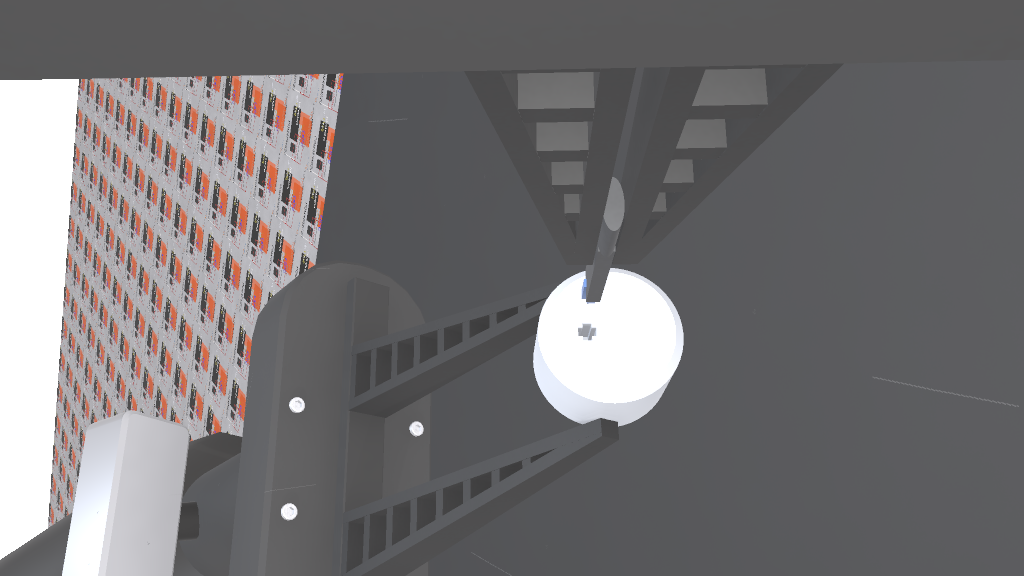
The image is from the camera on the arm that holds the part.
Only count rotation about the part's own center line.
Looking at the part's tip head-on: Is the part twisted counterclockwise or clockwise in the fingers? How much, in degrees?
0.0 degrees
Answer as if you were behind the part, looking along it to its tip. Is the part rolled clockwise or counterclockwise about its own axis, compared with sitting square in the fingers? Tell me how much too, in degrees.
0.0 degrees
